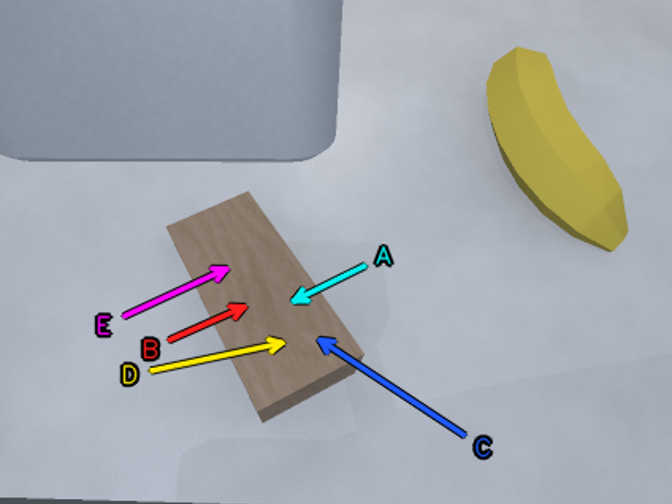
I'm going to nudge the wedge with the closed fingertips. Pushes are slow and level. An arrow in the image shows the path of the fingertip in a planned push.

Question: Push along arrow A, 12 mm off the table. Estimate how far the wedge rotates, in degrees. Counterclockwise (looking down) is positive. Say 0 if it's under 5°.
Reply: 0

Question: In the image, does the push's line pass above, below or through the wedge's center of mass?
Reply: Through it

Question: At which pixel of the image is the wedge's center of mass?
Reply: (267, 314)

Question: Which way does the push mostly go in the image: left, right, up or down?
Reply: left

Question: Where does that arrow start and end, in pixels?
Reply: From (364, 266) to (294, 300)
